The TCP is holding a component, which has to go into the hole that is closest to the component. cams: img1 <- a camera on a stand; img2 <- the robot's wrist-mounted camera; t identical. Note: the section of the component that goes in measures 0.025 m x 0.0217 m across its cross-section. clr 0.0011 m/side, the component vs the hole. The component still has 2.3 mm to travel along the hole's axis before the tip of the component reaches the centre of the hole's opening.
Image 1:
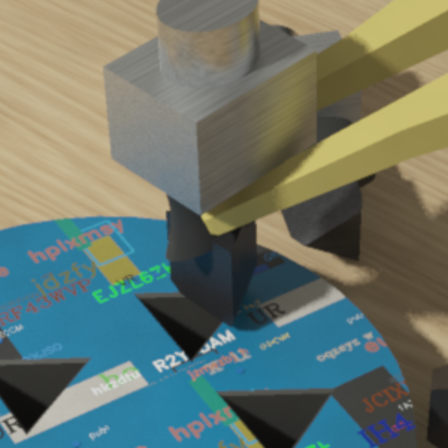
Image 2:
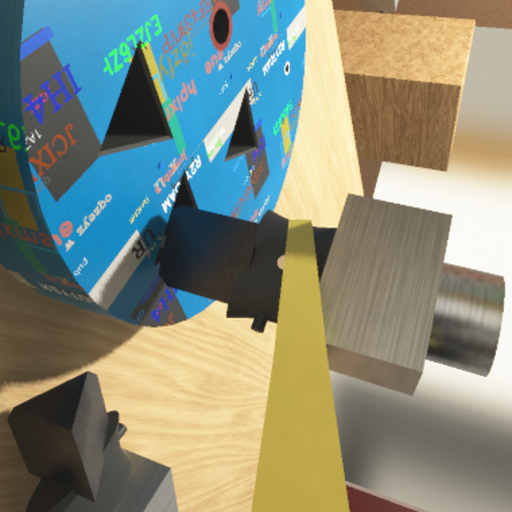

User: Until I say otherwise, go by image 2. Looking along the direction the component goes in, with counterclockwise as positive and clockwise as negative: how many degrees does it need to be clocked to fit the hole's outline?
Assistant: -13°
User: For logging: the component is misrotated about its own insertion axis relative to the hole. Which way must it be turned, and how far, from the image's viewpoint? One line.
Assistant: clockwise 13 degrees
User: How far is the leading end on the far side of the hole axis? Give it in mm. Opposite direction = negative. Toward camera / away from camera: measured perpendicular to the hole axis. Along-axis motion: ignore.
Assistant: -6.2
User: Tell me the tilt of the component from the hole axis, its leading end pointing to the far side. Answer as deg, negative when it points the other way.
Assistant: -1
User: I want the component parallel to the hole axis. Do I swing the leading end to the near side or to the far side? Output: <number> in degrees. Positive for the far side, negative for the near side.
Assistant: 1
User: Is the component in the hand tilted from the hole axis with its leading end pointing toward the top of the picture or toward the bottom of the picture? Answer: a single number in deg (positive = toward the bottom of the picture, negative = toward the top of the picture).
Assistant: -1
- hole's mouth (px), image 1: [191, 314]
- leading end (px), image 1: [221, 300]
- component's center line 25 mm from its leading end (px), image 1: [217, 231]
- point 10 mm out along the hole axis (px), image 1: [190, 288]
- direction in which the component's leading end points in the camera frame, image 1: [0.01, 0.73, 0.69]
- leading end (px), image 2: [174, 241]
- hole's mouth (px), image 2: [183, 222]
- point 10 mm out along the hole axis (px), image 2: [209, 228]
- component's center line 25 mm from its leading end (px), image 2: [245, 259]
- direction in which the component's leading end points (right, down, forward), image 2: [-0.94, -0.20, 0.27]
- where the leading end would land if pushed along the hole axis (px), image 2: [168, 239]
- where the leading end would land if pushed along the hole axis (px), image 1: [221, 306]
